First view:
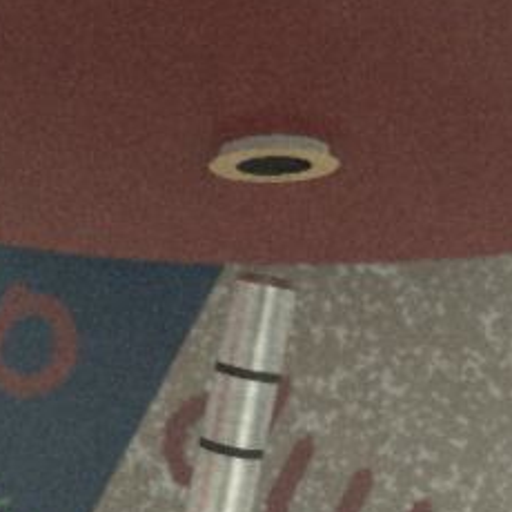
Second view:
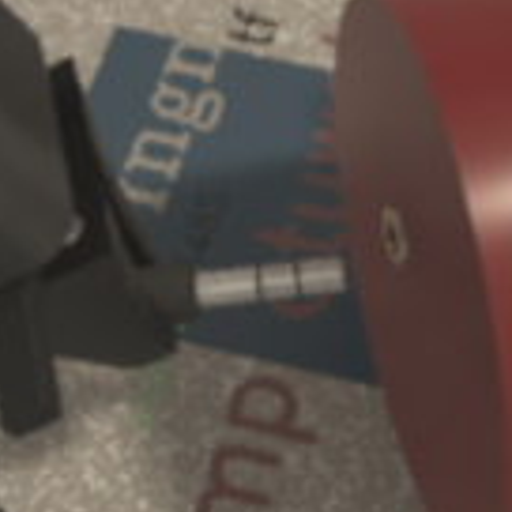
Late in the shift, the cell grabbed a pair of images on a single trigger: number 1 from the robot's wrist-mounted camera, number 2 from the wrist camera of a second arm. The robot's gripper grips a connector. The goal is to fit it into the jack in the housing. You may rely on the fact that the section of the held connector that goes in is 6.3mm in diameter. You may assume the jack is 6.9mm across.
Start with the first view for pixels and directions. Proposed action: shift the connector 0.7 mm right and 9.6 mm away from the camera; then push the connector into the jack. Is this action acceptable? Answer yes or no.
No. That move goes the wrong way. Tilt the connector's back end 12.3° right and 9.4° towards the camera, pivoting on its leading end. Move the connector 0.7 mm right and 9.6 mm towards the camera. Then slide it straight in.
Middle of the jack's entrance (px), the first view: (274, 165)
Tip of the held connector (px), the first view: (267, 275)
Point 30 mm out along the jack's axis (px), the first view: (277, 507)
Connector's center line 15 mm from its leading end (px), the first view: (235, 426)
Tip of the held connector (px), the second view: (347, 273)
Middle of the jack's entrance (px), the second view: (392, 236)
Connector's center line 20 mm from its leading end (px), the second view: (245, 285)
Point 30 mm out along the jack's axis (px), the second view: (236, 267)
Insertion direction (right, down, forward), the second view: [0.97, -0.17, 0.19]
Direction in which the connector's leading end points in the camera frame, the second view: [0.99, -0.13, -0.07]
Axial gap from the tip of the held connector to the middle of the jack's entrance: 8.2 mm
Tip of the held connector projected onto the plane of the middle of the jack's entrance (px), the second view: (389, 264)
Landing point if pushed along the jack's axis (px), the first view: (266, 191)
